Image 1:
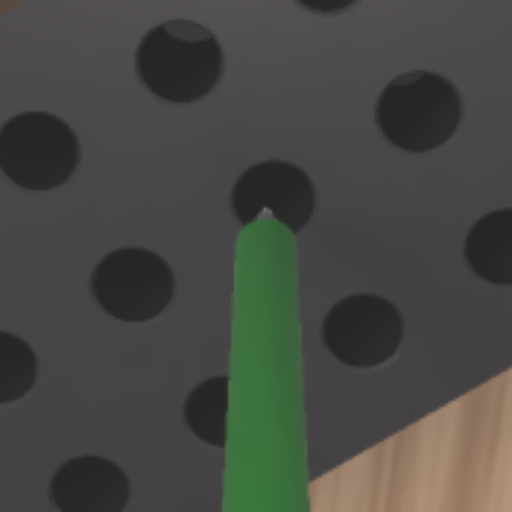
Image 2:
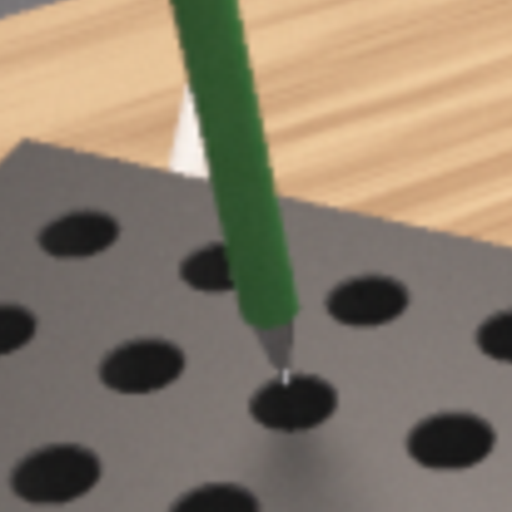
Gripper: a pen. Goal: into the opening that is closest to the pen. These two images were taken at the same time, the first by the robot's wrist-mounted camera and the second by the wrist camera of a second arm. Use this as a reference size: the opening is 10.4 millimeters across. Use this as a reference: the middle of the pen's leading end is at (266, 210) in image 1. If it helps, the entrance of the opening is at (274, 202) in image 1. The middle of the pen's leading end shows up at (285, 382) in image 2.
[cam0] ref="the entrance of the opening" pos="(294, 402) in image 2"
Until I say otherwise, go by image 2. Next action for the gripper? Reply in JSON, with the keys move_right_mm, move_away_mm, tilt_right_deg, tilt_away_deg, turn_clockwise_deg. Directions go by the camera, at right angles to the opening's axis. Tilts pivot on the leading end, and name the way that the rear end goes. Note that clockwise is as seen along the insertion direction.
{"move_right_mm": 0.6, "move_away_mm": -0.9, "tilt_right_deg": 1, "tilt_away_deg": 0, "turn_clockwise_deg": 0}
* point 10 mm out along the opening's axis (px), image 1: (274, 230)
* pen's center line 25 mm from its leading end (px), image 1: (266, 292)
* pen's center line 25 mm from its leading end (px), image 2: (251, 224)
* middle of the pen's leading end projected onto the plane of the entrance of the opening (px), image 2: (288, 398)
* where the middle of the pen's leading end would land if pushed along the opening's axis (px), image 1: (266, 203)
